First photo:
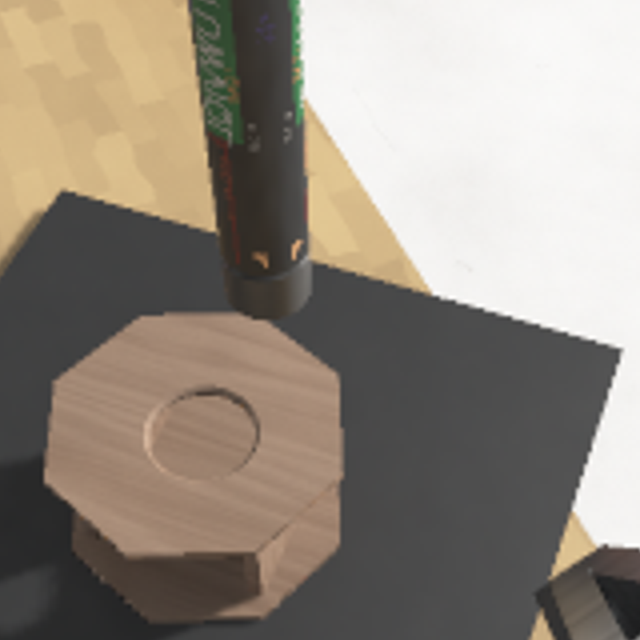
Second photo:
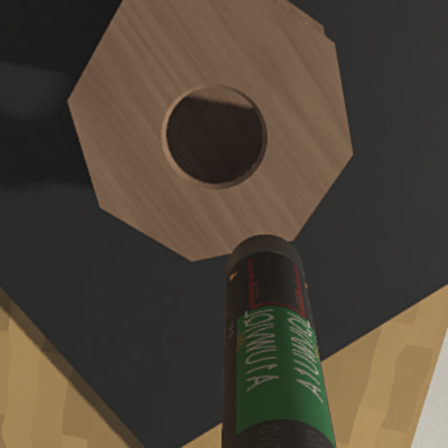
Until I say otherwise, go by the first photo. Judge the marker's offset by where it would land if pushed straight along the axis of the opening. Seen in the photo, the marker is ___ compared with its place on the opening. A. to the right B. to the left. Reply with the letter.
A
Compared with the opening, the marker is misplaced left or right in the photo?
Right
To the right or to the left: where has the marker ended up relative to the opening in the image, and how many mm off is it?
To the right, 14 mm
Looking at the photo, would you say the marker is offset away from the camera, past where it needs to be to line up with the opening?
No
